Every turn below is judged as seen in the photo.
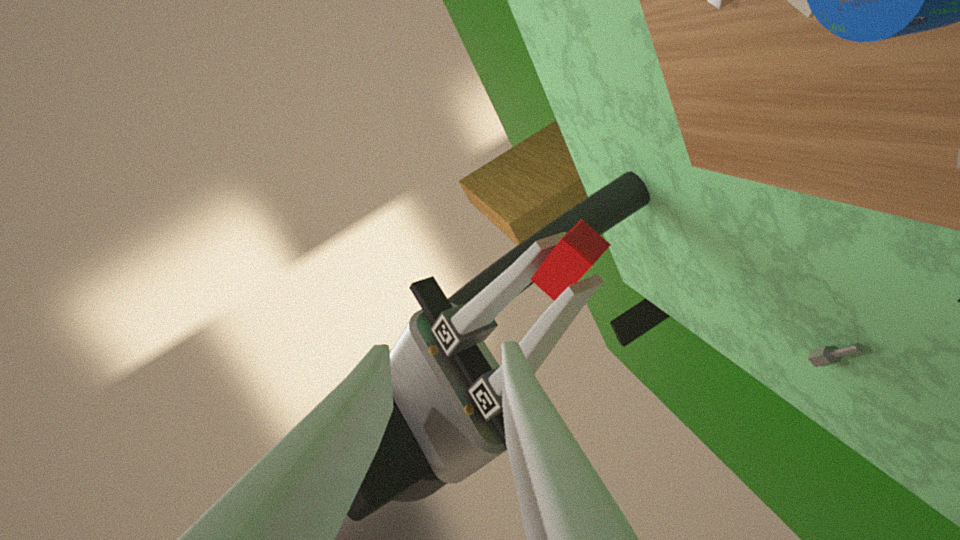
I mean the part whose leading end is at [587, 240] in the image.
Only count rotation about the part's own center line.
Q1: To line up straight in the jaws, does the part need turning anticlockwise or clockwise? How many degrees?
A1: Clockwise, 16.7 degrees
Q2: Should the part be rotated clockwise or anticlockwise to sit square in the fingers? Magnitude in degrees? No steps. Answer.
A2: Clockwise, 16.7 degrees
